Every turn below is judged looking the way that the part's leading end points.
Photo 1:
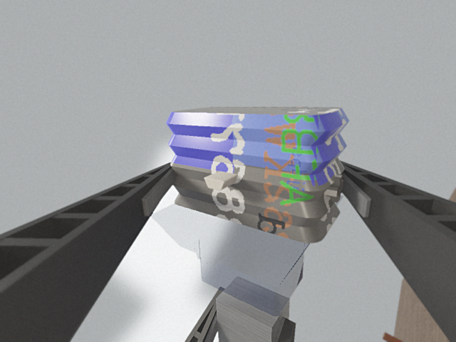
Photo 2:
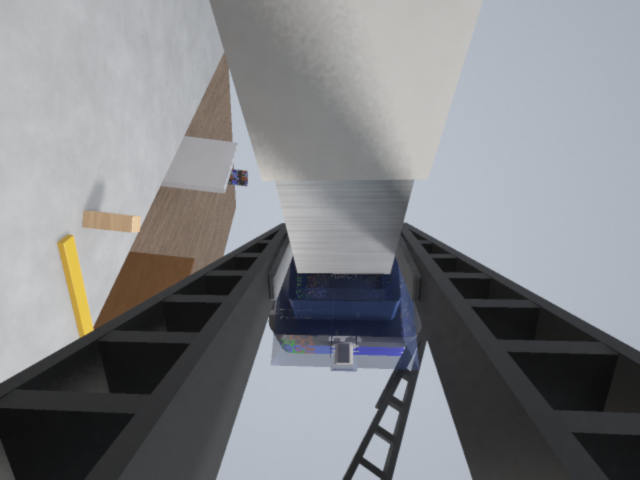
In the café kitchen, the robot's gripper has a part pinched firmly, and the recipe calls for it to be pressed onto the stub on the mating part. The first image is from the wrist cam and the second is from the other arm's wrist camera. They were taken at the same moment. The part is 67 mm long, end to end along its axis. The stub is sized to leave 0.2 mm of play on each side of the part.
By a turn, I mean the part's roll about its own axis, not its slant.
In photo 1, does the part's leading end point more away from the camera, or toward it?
away

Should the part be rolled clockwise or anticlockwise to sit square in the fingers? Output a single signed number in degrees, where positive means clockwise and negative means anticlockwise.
-30
